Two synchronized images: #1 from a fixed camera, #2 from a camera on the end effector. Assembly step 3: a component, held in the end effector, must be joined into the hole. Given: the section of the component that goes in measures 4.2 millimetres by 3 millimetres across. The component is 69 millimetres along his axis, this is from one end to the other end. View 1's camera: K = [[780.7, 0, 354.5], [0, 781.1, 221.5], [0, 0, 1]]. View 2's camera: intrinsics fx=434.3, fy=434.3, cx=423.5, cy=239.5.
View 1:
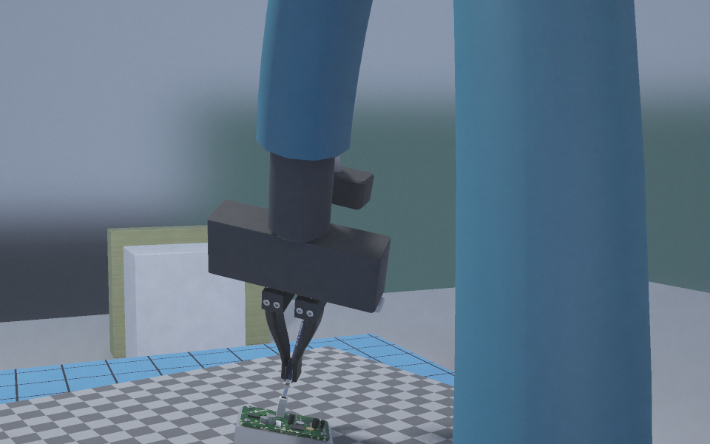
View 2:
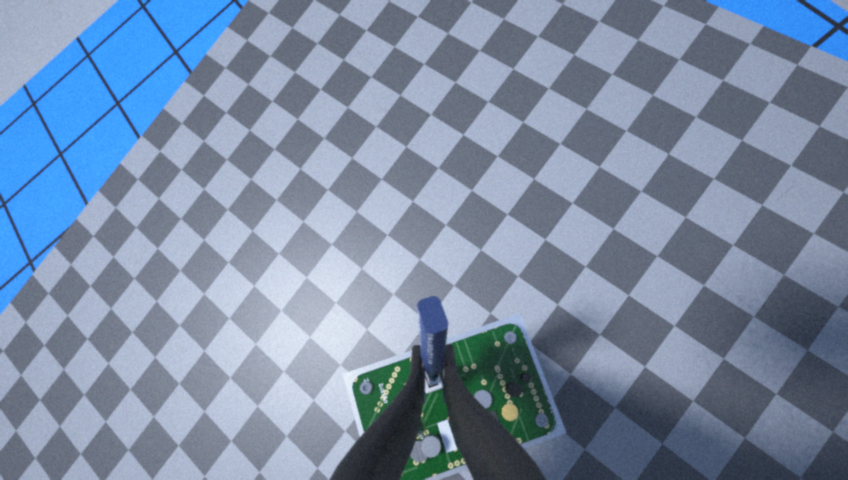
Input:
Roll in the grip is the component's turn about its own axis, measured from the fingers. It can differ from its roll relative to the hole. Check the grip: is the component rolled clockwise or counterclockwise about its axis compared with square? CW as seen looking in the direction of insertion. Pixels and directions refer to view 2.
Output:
counterclockwise
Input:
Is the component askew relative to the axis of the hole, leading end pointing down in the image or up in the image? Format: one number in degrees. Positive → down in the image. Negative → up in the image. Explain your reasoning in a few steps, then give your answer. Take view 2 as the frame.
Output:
Leading end at [431, 379]
50 mm back along its center line: [432, 339]
If it were straight, that would be at [431, 386]
The difference has a component of 47.8 px up in the image
At about 4.2 px/mm, that's 47.8 / 4.2 = 11.4 mm
Its tail end leans asin(11.4 / 50) = 13° that way, so its leading end points down in the image
Answer: 13
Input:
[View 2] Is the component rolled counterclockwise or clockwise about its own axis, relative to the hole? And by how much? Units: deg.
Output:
0°
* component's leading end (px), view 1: [284, 396]
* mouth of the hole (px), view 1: [283, 397]
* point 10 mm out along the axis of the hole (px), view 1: [286, 385]
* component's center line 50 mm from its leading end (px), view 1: [301, 335]
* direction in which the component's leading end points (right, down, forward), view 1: [-0.26, 0.95, -0.16]
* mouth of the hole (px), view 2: [431, 379]
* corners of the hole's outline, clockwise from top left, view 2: [424, 374], [434, 371], [438, 385], [428, 388]
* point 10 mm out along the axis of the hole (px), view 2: [431, 381]
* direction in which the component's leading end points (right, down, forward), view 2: [0.01, 0.48, 0.88]
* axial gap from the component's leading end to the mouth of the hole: 0.6 mm
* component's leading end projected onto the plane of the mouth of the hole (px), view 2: [431, 379]
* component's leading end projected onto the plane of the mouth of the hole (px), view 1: [283, 397]
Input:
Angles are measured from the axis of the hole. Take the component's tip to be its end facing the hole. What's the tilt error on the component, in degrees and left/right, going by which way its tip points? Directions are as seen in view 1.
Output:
4° left
